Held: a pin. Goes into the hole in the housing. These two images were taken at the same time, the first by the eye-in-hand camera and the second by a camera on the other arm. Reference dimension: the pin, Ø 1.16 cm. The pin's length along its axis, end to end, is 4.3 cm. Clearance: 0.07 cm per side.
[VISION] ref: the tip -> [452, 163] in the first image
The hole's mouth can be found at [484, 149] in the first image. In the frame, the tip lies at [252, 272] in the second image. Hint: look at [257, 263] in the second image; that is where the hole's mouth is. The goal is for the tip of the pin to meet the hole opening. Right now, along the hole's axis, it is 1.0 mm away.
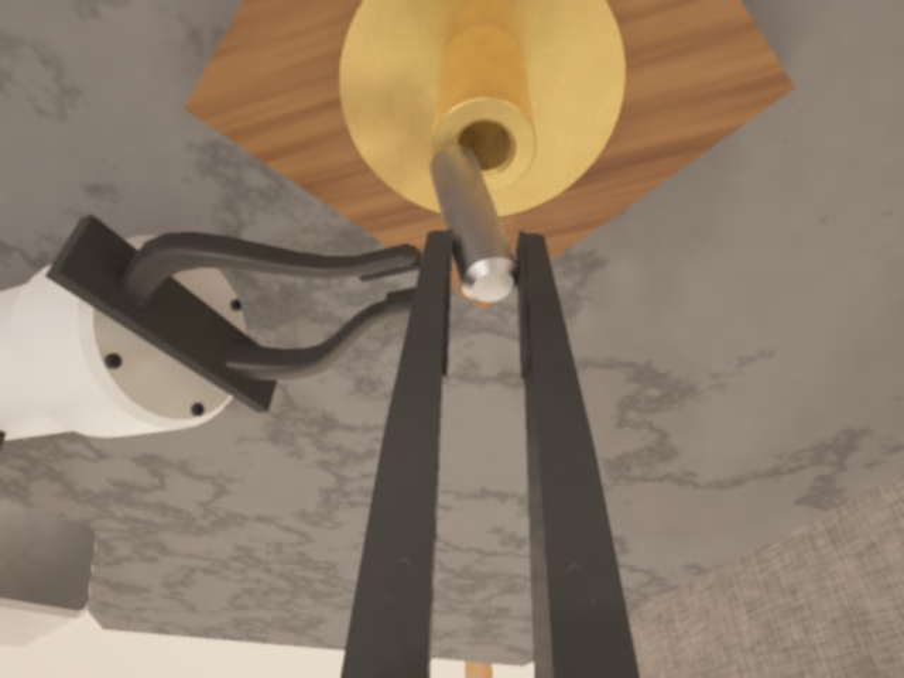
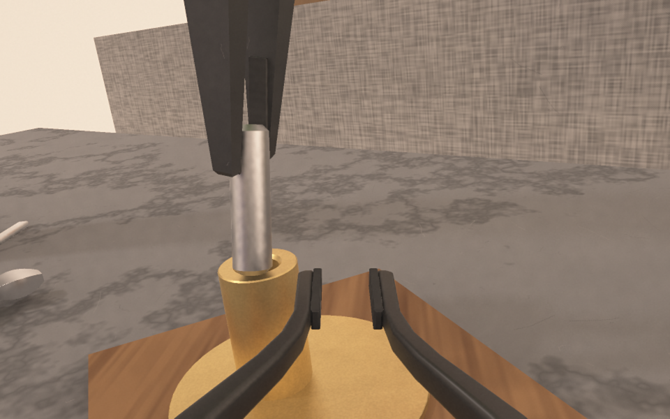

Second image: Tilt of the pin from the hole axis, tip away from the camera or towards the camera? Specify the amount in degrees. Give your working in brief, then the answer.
If it were straight, the pin would be seen about 66° from end-on
It's seen about 76° from end-on
Its rear end leans 76 - 66 = 10° away from the camera, so its tip points towards the camera
Final answer: towards, 10 degrees
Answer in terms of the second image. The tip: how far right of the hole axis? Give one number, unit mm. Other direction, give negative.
-1.8
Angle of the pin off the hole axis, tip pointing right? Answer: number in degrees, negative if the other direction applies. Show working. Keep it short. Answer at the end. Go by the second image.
Tip at [252, 272]
30 mm back along its center line: [249, 170]
If it were straight, that would be at [236, 174]
The difference has a component of 13.8 px right
At about 3.59 px/mm, that's 13.8 / 3.59 = 3.8 mm
Its rear end leans asin(3.8 / 30) = 7° that way, so its tip points left
Final answer: -7
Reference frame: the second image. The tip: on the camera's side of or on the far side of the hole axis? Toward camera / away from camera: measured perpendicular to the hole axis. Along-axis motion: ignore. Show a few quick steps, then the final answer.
The second image: tip at [252, 272], hole at [257, 263]
The first image: tip at [452, 163], hole at [484, 149]
Let g be the gap along the axis, d the offset away from the second image's camera, and s the offset to the right in the second image
s ≈ -1.8 mm
In the second image it looks -2.2 mm out along the axis: 0.92 g + 0.39 d = -2.2
In the first image it looks -7.8 mm across the axis (right is positive): 0.85 d + 0.53 s = -7.8
Solving: g = 1.0 mm, d = -8.1 mm
Final answer: camera's side
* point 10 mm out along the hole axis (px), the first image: [484, 173]
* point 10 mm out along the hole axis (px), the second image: [252, 233]
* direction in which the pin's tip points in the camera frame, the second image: [0.01, 0.99, 0.13]
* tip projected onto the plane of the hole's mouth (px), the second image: [253, 275]
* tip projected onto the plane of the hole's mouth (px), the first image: [452, 161]
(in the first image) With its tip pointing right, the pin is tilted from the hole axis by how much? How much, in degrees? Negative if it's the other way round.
-12
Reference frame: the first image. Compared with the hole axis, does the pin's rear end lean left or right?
right
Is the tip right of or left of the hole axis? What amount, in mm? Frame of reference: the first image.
left, 7.6 mm
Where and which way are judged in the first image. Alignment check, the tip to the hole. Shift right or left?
right
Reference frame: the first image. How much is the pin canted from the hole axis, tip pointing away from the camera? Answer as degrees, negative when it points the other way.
-1
